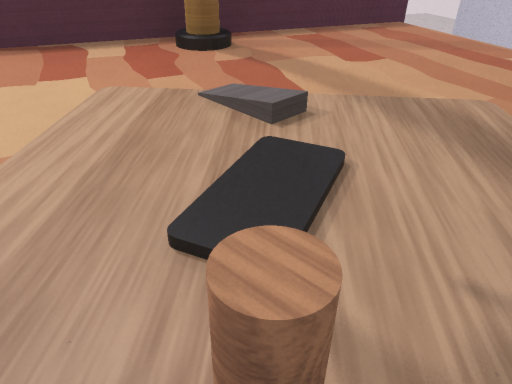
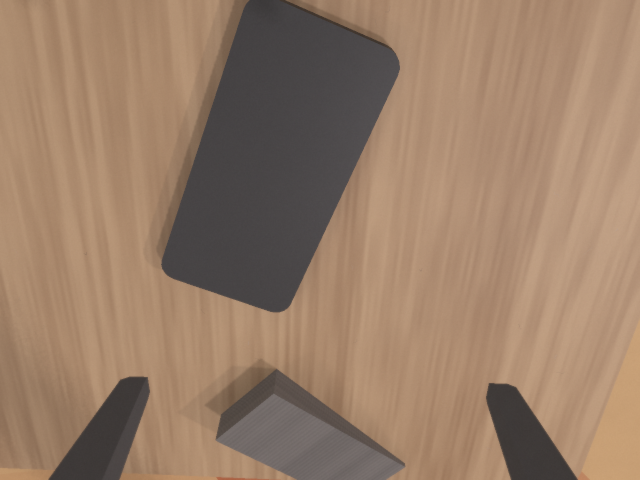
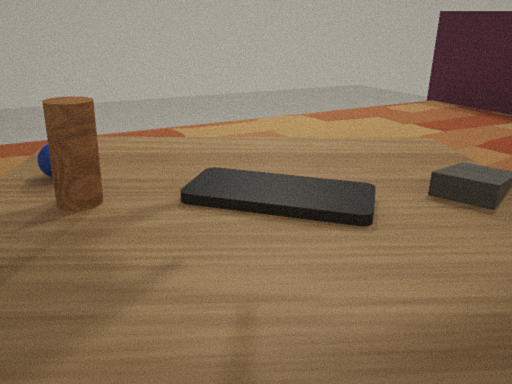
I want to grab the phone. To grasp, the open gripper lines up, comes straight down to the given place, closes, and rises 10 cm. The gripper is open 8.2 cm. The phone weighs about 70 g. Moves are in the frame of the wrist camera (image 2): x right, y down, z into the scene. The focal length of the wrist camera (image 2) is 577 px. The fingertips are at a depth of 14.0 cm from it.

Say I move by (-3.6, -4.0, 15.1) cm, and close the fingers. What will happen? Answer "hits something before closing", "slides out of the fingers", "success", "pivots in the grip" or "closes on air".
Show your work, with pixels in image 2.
Open fingertips: (166, 230) and (329, 233)
Their height above the table: 0.3 cm
Way in: clear.
The fingers overlap it by 0.6 cm from their tips.
Width at the pads: 7.6 cm
Once gripped, the pads press on it about 20° from head-on.
Weight: about 70 g
Center of mass: (270, 172), 3.6 cm horizontally from the middle of where it's gripped
The pads can hold that.
Answer: success

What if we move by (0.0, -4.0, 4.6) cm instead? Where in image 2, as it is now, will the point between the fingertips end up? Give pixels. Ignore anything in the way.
(318, 225)

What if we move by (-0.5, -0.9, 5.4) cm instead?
(304, 319)

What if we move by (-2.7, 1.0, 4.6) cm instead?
(233, 382)

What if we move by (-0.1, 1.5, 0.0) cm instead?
(315, 451)
